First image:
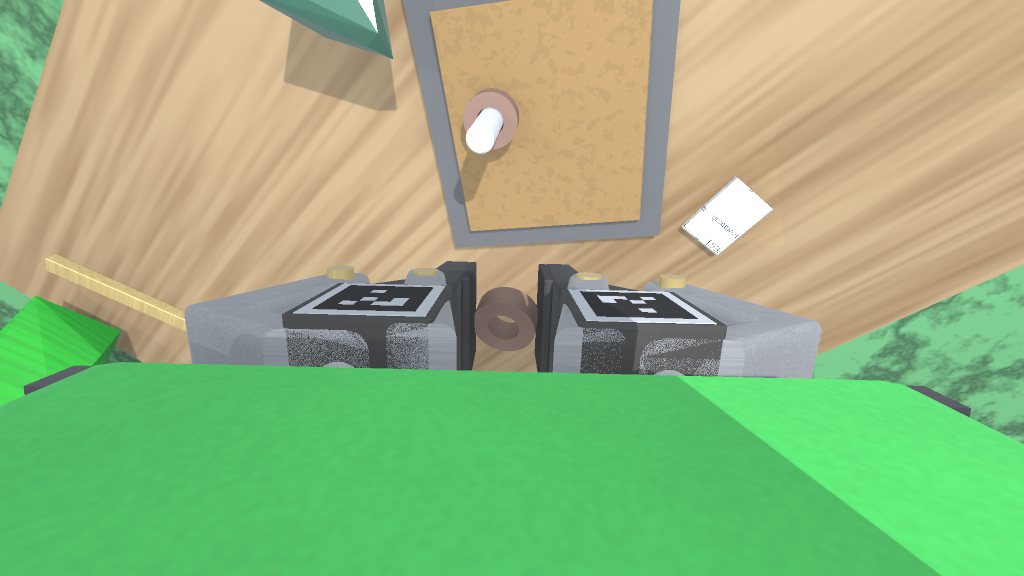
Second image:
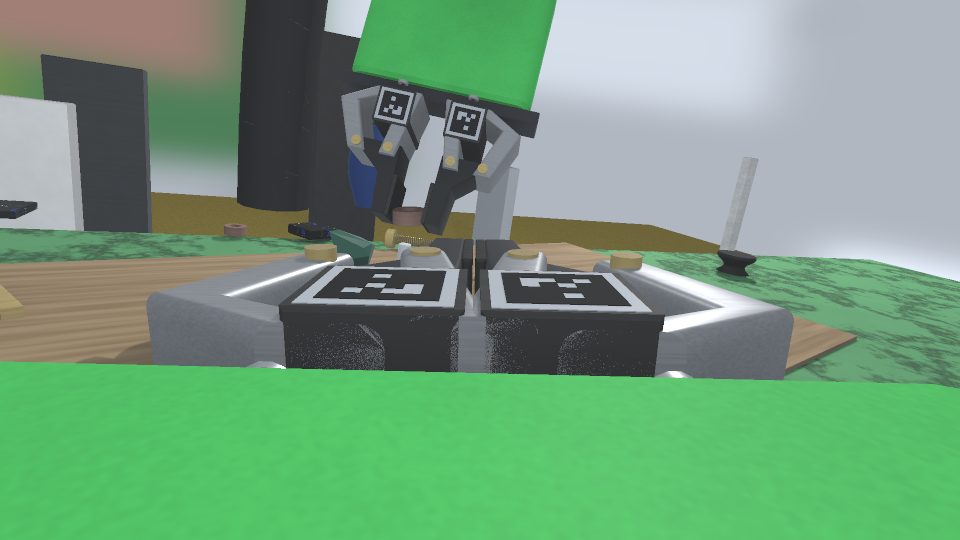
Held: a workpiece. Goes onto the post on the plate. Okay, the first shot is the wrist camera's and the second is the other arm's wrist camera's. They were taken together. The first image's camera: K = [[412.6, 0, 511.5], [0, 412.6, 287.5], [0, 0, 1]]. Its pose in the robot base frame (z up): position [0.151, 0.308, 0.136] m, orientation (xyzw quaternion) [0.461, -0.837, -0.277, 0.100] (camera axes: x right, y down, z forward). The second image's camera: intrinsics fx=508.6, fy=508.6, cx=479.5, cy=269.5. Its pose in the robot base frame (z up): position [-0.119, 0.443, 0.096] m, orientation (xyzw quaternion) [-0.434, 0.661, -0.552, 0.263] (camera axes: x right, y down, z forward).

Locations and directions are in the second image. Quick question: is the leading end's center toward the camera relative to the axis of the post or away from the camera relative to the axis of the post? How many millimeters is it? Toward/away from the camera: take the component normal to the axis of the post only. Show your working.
The second image: leading end at (409, 223), post at (405, 243)
The first image: leading end at (508, 310), post at (479, 139)
Let g be the gap along the axis, d the offset away from the second image's camera, and s the offset to the right in the second image
s ≈ 1.2 mm
In the second image it looks 10.0 mm out along the axis: 0.98 g + 0.22 d = 10.0
In the first image it looks 31.1 mm out along the axis: 0.29 g - 0.69 d - 0.67 s = 31.1
Solving: g = 18.8 mm, d = -38.3 mm
Answer: 38.3 mm toward
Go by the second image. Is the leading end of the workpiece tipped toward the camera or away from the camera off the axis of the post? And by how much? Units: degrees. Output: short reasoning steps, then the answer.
If it were straight, the workpiece would be seen about 80° from end-on
It's seen about 78° from end-on
Its tail end leans 80 - 78 = 2° toward the camera, so its leading end points away from the camera
Answer: 2 degrees away
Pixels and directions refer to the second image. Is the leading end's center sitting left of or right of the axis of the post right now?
right
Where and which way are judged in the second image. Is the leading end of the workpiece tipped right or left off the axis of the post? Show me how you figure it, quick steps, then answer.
Leading end at (409, 223)
10 mm back along its center line: (408, 202)
If it were straight, that would be at (411, 202)
The difference has a component of 2.6 px left
At about 2.16 px/mm, that's 2.6 / 2.16 = 1.2 mm
Its tail end leans asin(1.2 / 10) = 7° that way, so its leading end points right
Answer: right
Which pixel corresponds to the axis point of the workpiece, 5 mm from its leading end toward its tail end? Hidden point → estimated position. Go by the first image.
(504, 323)
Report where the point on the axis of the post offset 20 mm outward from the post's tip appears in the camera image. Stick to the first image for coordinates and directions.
(464, 165)
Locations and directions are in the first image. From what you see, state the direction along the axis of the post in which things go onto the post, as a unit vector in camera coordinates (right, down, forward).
[0.09, -0.56, 0.83]
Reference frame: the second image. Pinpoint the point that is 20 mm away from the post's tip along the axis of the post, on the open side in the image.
(408, 208)
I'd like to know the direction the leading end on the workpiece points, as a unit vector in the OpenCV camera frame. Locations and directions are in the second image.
[-0.01, 0.96, 0.29]
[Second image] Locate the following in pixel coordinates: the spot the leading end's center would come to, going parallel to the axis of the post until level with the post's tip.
(405, 261)
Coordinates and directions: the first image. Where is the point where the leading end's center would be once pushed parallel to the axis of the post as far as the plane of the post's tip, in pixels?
(514, 272)
